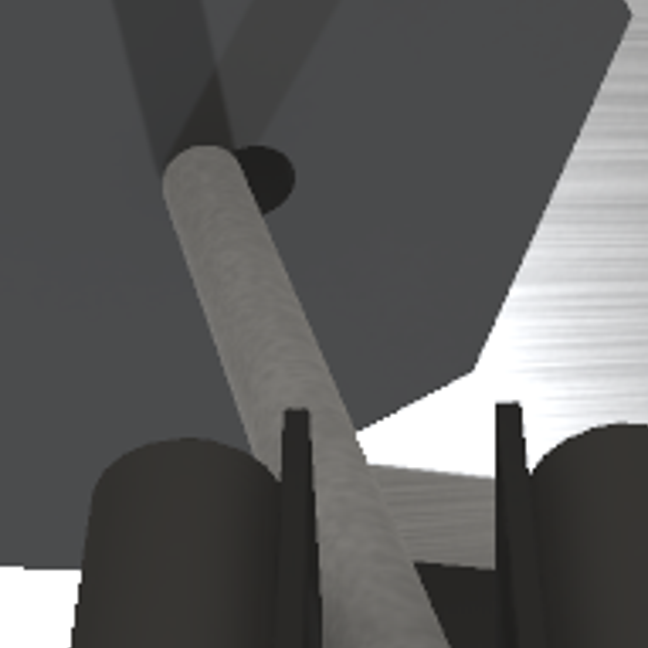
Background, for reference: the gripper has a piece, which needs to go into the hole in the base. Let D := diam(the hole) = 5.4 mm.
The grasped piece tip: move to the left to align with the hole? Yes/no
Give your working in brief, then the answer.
Tip at [202, 181], hole at [250, 182]
Gap along the axis ≈ 0.9 mm
Pushed straight in, it lands at [200, 172]
Its miss has a component of 46.8 px to the left
Scale that way ≈ 17.18 px/mm
Offset = 46.8 / 17.18 = 2.7 mm
Answer: No
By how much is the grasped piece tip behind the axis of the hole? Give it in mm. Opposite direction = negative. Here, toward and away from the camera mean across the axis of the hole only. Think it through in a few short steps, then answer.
Tip at [202, 181], hole at [250, 182]
Gap along the axis ≈ 0.9 mm
Pushed straight in, it lands at [200, 172]
Its miss has a component of 22.2 px toward the viewer
Scale that way ≈ 13.29 px/mm
Offset = 22.2 / 13.29 = 1.7 mm
Answer: -1.7
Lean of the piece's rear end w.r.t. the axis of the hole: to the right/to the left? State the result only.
Right
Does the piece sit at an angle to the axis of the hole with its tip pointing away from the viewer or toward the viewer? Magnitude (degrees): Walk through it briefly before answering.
Tip at [202, 181]
30 mm back along its center line: [333, 517]
If it were straight, that would be at [293, 611]
The difference has a component of 70.2 px toward the viewer
At about 15.38 px/mm, that's 70.2 / 15.38 = 4.6 mm
Its rear end leans asin(4.6 / 30) = 9° that way, so its tip points away from the viewer
Answer: Away, 9°
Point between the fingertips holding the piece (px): [408, 578]
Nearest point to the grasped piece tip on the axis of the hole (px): [252, 191]
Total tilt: 10°
